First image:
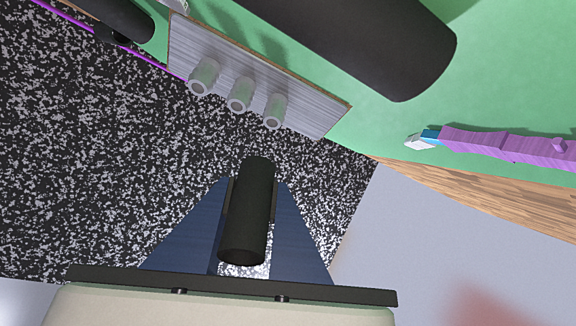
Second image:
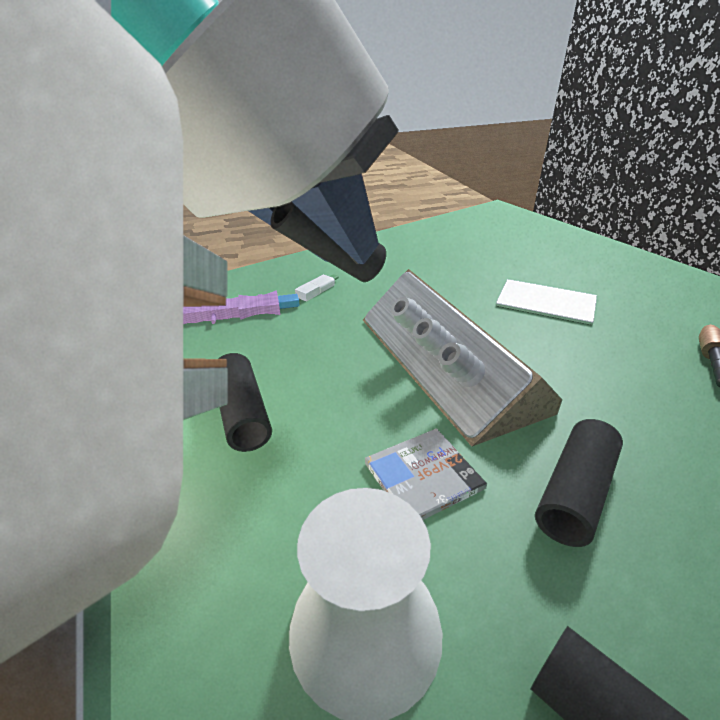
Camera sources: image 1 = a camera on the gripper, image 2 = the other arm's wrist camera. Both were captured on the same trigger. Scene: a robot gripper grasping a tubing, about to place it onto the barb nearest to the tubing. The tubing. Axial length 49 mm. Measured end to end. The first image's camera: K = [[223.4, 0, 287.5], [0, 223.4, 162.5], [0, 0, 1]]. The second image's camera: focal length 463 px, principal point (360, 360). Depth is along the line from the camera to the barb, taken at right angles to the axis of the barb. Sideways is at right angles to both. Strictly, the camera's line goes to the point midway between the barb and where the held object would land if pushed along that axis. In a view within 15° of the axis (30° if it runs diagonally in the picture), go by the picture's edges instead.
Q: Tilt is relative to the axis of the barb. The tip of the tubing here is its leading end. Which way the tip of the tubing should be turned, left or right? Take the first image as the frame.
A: It should be turned to the right.

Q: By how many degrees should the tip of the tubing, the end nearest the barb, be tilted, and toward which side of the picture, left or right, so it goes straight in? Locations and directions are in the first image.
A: 4° to the right

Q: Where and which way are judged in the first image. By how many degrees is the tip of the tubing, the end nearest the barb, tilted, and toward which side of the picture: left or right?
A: 4° to the left

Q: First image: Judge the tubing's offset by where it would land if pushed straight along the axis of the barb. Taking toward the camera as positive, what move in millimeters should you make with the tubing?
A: 6.2 mm

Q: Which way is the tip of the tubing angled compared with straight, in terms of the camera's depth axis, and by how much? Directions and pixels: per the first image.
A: Away from the camera, 8°
